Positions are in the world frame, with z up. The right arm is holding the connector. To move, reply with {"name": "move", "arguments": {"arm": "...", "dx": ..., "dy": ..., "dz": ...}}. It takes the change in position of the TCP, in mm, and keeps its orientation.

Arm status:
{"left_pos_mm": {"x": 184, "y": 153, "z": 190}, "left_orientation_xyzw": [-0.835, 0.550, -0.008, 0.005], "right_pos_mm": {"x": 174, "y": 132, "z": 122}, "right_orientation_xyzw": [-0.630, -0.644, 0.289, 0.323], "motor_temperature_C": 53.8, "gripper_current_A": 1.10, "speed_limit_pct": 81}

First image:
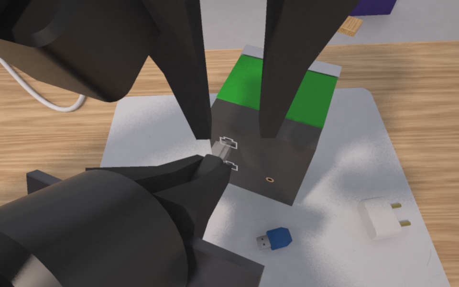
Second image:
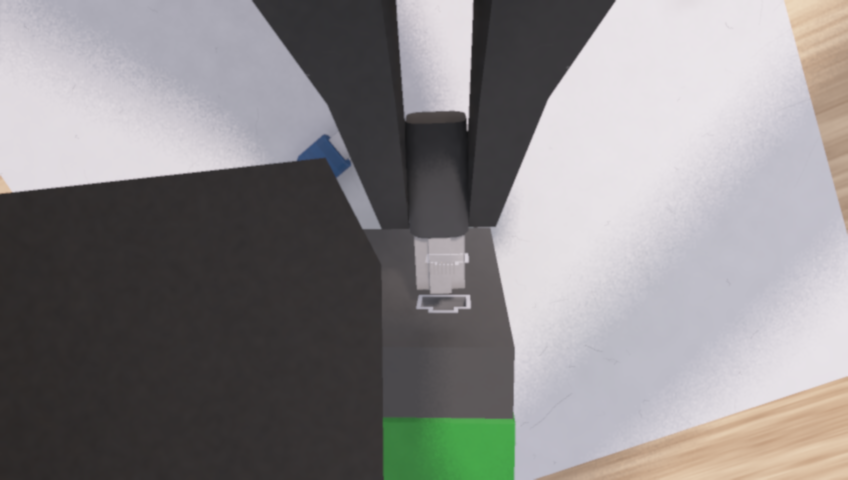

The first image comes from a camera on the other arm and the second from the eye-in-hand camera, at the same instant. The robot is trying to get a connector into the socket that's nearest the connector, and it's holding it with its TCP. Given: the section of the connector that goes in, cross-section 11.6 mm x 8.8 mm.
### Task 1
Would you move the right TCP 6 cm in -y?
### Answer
{"name": "move", "arguments": {"arm": "right", "dx": 0, "dy": -60, "dz": 0}}
